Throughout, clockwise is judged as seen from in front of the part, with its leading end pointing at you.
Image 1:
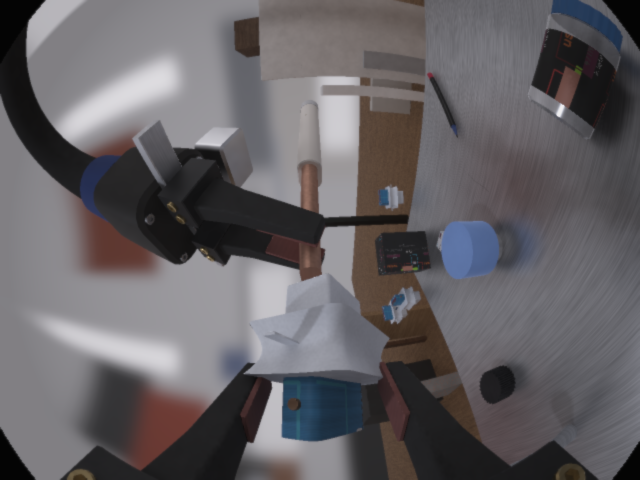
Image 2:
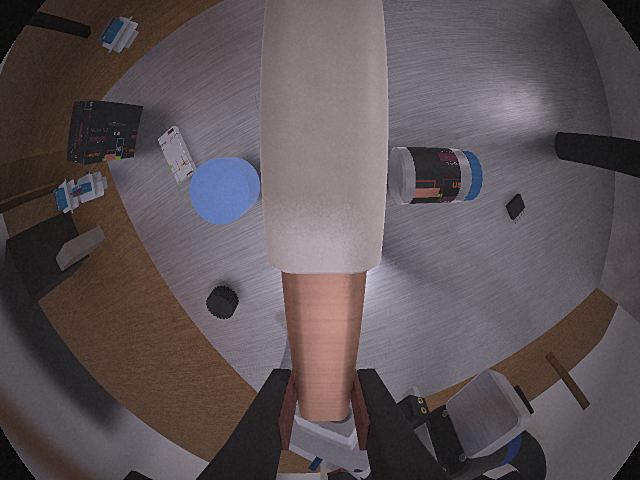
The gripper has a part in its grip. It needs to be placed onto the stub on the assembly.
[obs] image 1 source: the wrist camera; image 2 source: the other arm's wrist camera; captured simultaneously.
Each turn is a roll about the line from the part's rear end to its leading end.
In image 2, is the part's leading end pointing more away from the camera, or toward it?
Toward
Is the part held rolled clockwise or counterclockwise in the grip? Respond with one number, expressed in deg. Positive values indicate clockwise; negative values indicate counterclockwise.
30
